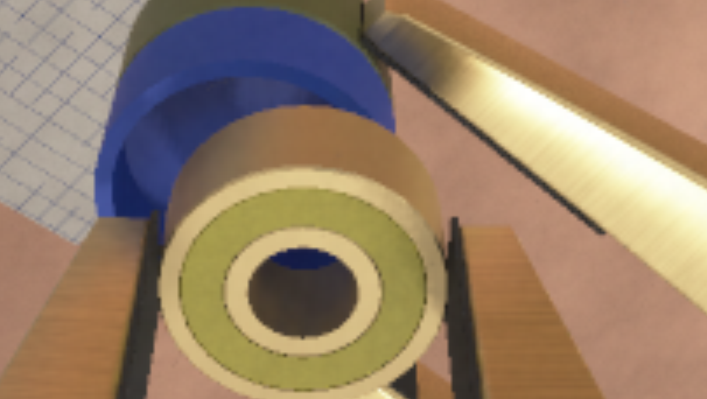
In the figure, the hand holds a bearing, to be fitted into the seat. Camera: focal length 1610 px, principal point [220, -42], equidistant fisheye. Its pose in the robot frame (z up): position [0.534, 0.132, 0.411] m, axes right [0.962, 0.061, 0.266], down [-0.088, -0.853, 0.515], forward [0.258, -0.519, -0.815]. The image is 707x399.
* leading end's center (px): [304, 226]
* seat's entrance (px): [246, 197]
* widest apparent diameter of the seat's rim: 271 px
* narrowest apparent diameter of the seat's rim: 230 px
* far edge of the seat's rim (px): [241, 308]
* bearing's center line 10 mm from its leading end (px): [303, 277]
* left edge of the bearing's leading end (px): [167, 219]
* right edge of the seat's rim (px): [382, 204]
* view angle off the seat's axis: 31.3°
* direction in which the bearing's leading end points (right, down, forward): [0.05, -0.38, 0.92]
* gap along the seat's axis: 0.0069 m
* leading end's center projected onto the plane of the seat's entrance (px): [304, 194]

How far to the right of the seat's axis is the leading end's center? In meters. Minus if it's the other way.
0.0066

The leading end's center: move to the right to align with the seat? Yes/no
no

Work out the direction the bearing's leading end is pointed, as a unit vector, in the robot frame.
[0.32, -0.15, -0.93]

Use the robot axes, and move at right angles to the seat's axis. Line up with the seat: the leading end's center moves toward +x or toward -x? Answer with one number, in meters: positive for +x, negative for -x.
-0.0063

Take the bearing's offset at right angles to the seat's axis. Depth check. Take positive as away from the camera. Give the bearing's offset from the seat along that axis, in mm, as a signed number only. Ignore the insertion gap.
-0.8

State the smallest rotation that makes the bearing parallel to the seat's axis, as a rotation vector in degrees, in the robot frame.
[0, 0, 0]

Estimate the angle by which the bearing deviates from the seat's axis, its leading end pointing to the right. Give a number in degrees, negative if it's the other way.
-0.2
